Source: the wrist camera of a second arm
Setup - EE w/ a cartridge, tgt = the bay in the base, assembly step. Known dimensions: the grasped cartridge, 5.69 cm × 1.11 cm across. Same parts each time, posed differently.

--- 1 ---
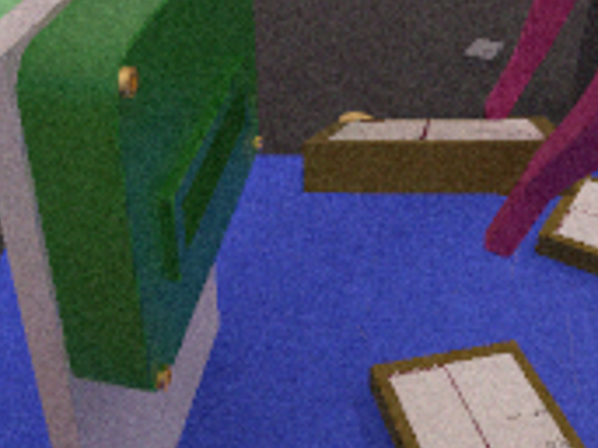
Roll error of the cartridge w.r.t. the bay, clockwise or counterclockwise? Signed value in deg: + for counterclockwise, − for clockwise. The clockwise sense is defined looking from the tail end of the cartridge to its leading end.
-26

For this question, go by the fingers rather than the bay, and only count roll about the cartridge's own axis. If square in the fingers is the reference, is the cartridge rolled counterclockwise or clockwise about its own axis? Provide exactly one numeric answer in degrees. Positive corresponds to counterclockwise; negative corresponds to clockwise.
-25

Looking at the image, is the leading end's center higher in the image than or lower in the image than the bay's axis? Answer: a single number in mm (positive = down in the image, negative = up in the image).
-4.0

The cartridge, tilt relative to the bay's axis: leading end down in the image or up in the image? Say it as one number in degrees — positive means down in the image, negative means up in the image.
6

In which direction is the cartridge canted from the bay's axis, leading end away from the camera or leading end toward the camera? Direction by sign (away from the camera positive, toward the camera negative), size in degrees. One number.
2
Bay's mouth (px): (218, 156)
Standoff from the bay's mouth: 26.5 mm

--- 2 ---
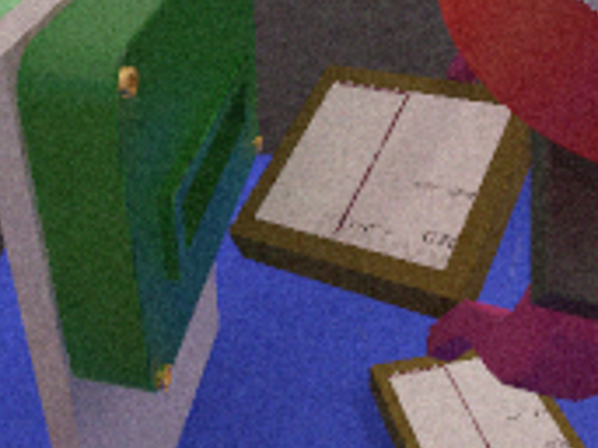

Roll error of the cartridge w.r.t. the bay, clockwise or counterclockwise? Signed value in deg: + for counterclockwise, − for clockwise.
20

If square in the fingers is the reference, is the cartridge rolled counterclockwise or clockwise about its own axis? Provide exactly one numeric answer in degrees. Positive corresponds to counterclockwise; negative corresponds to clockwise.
-10

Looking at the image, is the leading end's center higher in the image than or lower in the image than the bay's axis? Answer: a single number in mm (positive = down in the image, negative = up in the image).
-2.1

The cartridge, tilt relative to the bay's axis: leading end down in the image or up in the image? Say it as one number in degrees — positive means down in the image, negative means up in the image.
-6

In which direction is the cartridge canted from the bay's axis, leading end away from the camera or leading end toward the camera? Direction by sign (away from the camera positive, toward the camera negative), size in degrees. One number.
21
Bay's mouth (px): (218, 156)
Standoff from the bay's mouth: 17.7 mm

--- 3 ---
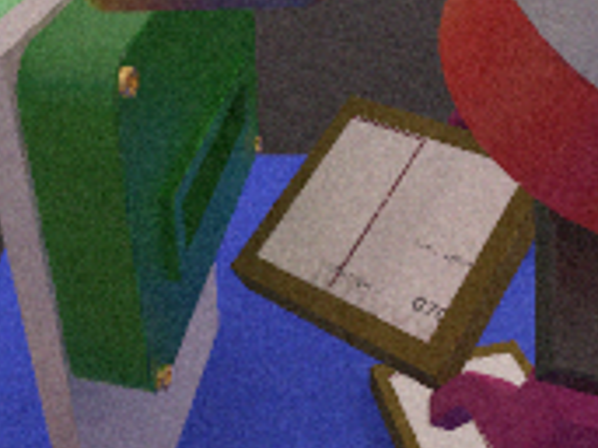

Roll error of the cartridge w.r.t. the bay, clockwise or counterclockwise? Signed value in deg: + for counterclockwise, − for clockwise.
25

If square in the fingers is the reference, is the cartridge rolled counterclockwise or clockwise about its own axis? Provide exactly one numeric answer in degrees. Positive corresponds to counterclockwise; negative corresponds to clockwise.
-4

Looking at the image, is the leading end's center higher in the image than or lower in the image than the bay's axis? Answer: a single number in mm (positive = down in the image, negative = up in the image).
5.8

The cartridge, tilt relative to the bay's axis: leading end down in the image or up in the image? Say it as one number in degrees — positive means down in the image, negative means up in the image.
-13

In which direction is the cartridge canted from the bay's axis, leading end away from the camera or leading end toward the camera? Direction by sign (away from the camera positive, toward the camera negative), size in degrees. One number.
26
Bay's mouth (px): (218, 156)
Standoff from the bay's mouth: 21.3 mm
